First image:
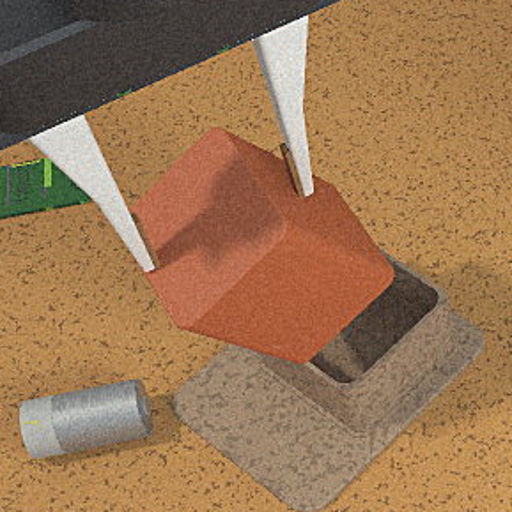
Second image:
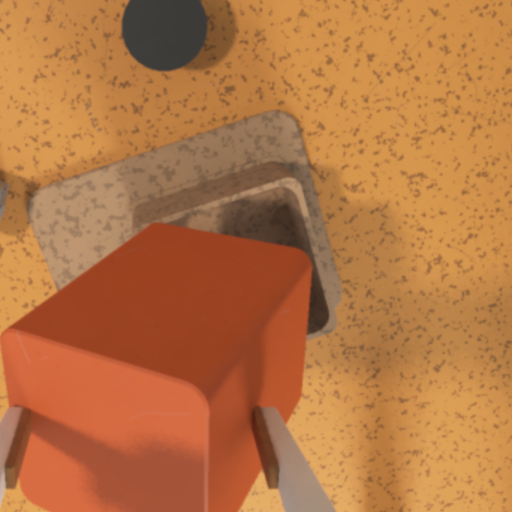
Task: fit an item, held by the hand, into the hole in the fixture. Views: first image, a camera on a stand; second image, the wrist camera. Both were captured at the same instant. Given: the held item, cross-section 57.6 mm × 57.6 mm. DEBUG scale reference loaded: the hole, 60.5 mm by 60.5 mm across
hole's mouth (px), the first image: (346, 307)
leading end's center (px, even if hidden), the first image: (315, 273)
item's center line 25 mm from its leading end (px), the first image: (280, 259)
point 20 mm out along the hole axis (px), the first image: (338, 279)
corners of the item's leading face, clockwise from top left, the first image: (236, 270), (329, 180), (397, 276), (300, 368)
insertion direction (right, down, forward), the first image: [0.06, 0.57, 0.82]
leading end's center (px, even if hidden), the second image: (222, 312)
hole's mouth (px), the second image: (236, 281)
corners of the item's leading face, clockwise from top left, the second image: (147, 221), (311, 251), (299, 405), (151, 361)
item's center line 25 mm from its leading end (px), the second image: (190, 349)
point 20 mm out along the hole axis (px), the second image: (244, 301)
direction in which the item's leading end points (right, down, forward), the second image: [0.49, -0.37, 0.79]
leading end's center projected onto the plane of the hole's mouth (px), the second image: (213, 280)
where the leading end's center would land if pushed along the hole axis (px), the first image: (328, 316)
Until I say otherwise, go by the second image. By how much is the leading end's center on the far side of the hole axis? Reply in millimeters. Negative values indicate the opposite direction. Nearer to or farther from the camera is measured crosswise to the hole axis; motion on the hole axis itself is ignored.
-2.9
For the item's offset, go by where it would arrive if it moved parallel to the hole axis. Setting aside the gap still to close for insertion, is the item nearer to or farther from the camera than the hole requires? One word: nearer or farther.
nearer
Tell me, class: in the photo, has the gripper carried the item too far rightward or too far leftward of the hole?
It has carried it too far leftward.
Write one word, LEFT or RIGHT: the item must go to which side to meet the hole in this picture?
RIGHT
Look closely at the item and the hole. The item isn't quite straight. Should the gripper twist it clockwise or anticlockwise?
anticlockwise
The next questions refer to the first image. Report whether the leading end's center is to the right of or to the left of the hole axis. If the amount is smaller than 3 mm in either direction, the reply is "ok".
left
